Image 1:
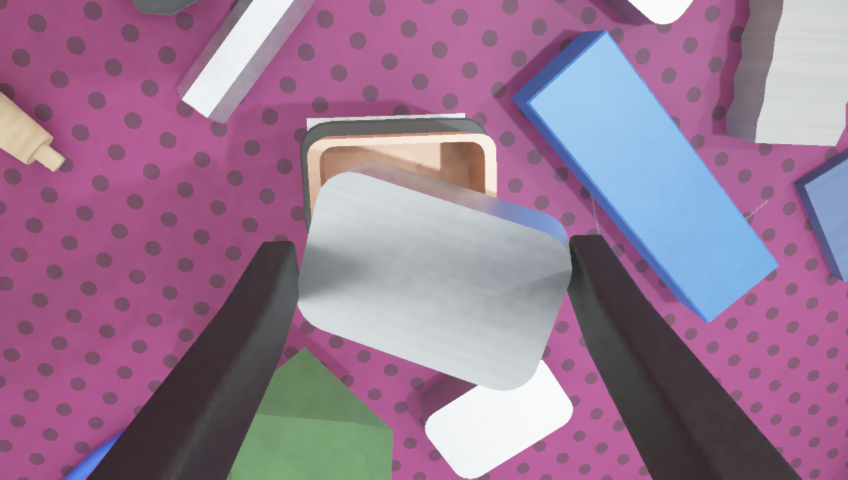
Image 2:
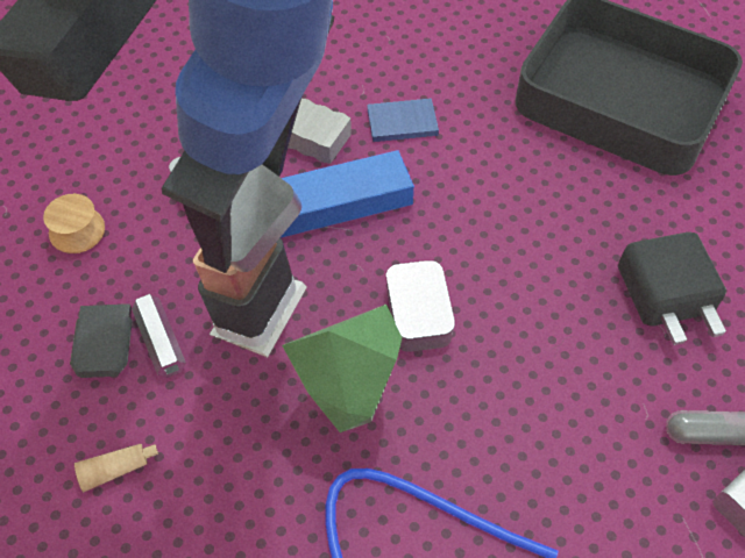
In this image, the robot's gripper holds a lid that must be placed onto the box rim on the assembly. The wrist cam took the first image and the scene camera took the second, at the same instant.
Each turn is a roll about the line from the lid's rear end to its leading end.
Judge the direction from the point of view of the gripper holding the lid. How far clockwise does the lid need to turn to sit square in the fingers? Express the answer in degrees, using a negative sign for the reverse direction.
-17
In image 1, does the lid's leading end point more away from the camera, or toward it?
Away
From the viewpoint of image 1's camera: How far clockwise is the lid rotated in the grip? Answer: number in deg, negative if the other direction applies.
17
